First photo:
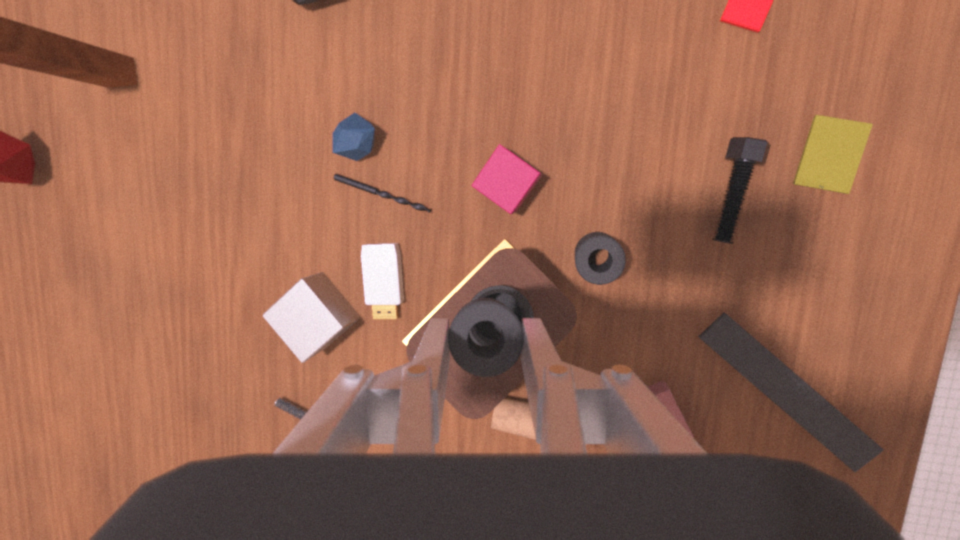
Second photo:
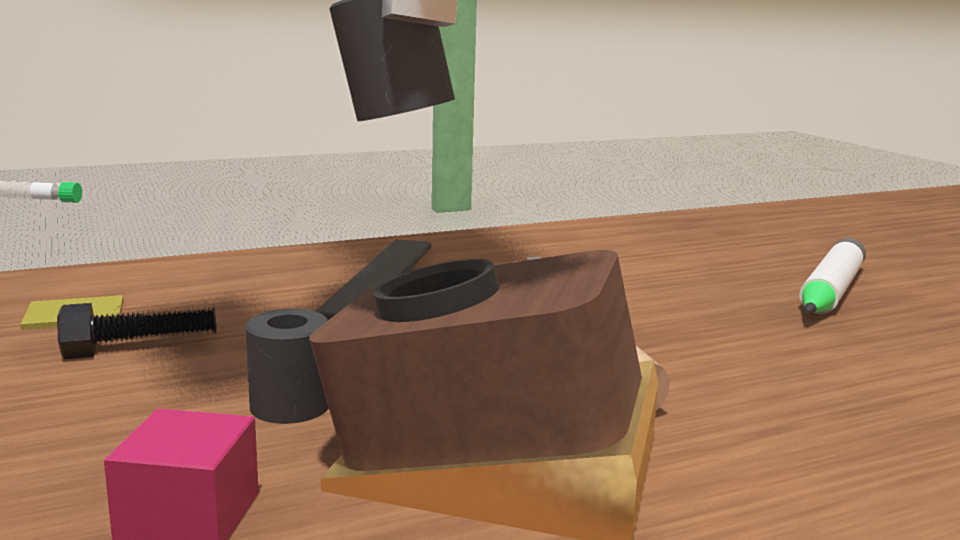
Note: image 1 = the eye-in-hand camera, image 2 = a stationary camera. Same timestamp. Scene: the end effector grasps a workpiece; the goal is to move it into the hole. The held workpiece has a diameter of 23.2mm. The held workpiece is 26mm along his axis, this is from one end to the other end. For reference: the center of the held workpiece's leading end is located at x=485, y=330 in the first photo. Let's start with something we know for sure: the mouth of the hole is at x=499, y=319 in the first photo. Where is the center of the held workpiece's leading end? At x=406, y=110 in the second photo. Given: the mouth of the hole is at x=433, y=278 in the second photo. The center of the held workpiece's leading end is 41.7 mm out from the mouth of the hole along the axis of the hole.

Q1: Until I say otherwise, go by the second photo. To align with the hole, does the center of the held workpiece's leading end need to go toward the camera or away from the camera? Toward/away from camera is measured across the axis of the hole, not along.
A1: away
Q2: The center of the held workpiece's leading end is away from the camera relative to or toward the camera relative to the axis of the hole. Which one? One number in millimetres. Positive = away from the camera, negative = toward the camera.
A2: -6.5
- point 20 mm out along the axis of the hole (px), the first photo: x=502, y=323
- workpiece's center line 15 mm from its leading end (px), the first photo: x=485, y=335
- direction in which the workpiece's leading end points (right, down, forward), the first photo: [0.00, 0.02, 1.00]
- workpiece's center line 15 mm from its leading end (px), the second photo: x=390, y=45
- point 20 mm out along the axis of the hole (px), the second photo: x=414, y=200
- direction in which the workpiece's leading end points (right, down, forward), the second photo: [0.21, 0.95, 0.22]
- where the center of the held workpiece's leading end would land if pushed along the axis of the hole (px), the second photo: x=447, y=280
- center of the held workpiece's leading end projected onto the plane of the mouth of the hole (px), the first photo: x=483, y=320
